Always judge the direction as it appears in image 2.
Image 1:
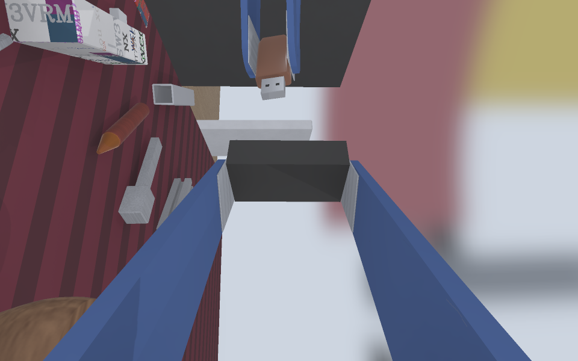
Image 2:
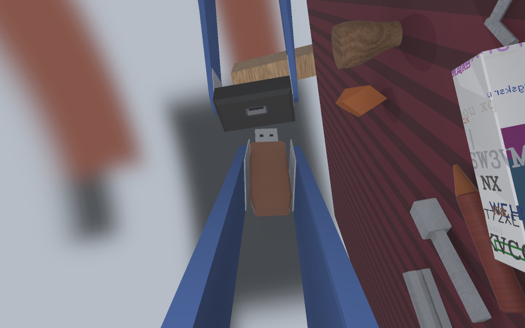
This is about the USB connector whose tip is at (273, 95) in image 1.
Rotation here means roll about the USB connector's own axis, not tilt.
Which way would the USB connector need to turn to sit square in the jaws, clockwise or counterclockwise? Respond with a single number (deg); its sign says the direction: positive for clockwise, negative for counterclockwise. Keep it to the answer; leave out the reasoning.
0
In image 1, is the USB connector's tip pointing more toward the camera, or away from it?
toward
